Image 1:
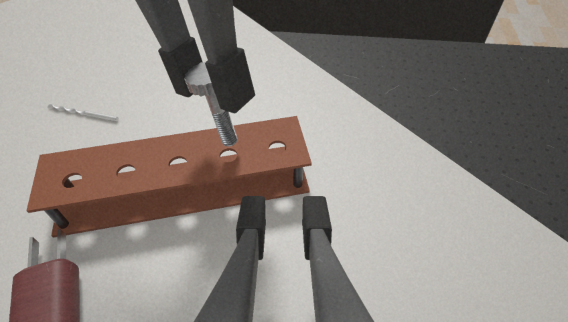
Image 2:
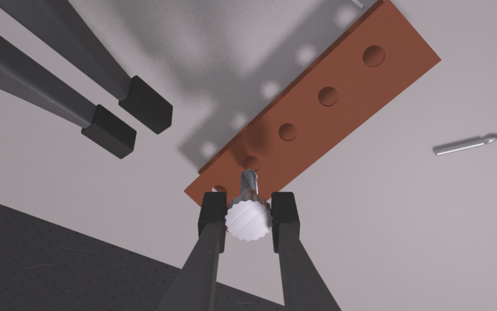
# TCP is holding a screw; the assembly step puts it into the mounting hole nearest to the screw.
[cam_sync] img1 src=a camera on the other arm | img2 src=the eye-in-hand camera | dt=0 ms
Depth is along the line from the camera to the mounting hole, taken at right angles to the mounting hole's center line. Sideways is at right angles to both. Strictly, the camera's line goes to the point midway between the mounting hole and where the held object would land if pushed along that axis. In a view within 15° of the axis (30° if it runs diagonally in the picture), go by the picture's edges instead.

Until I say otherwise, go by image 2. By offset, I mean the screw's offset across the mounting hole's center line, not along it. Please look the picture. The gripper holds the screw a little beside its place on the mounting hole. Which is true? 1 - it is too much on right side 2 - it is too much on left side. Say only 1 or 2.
1
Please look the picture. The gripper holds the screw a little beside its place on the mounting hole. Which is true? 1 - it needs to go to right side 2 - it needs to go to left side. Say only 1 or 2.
2
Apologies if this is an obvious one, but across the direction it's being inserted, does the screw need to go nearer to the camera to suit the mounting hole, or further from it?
nearer
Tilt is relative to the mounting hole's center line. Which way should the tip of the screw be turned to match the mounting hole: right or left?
Right
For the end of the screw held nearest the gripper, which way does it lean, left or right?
right
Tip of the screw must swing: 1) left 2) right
2
